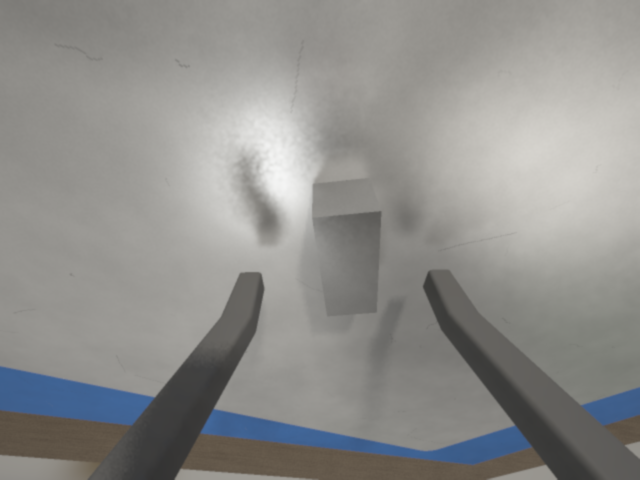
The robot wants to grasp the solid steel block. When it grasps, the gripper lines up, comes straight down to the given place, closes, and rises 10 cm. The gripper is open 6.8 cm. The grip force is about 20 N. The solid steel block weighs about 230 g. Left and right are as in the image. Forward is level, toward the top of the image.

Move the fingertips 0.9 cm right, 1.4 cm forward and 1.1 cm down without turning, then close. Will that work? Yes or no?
Yes

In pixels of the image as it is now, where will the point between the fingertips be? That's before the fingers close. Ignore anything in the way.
(366, 238)

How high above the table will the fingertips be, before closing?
1.0 cm

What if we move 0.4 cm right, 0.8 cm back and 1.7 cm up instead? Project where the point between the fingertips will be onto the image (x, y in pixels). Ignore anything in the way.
(357, 329)

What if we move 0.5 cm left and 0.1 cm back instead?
(331, 282)

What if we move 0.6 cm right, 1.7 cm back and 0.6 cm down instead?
(353, 296)

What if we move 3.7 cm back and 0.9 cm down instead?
(338, 316)
